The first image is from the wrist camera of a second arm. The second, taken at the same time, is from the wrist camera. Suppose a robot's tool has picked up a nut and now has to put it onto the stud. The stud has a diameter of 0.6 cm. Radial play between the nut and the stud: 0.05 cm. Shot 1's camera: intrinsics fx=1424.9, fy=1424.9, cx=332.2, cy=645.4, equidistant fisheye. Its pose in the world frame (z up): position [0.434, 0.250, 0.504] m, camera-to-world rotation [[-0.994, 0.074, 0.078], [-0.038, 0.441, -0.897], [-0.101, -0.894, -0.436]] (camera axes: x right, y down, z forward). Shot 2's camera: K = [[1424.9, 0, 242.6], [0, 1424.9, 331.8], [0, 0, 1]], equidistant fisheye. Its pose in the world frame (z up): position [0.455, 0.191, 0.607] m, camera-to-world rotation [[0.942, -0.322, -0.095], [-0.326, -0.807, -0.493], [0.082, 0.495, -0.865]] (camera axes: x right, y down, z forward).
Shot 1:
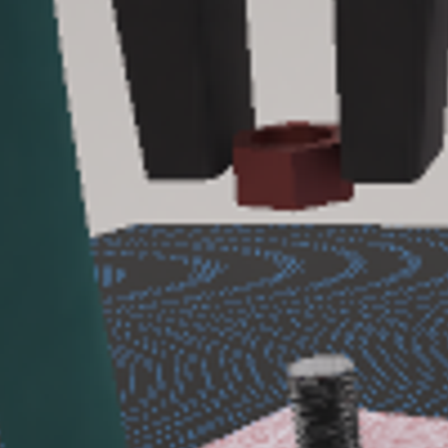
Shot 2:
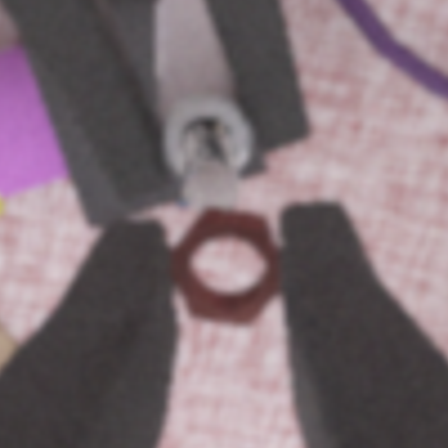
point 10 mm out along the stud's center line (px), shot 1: (308, 252)
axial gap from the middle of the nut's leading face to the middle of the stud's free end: 0.0149 m
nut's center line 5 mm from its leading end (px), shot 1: (292, 136)
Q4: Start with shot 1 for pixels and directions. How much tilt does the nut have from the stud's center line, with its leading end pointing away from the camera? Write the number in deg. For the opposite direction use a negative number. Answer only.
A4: 6
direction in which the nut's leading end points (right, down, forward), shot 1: [0.05, 0.83, 0.56]
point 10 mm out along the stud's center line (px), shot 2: (217, 228)
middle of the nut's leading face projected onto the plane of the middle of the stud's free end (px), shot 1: (314, 362)
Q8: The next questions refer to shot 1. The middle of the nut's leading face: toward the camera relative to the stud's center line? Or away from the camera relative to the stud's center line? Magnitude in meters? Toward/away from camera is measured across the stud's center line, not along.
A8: away, 0.0010 m
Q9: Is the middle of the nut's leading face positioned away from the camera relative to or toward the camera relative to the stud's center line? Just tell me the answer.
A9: away
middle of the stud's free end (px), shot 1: (320, 365)
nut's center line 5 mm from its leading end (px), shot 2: (227, 275)
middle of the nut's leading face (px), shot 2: (228, 256)
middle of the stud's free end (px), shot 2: (212, 190)
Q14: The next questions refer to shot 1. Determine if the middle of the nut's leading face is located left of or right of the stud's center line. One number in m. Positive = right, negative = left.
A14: -0.0005
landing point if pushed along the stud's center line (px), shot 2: (220, 196)
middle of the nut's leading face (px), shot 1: (295, 194)
